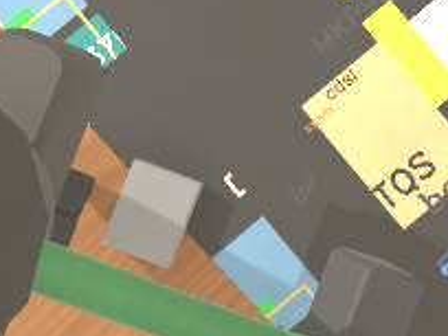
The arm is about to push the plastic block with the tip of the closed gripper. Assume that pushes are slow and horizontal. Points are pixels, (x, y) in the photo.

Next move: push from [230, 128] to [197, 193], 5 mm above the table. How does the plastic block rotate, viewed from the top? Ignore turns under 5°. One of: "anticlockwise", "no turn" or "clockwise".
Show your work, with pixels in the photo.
In the photo, it goes mostly down.
The center of mass is at [153, 212].
The push's line passes right of the center of mass.
Pushing down, right of the center of mass, turns it clockwise.
Answer: clockwise
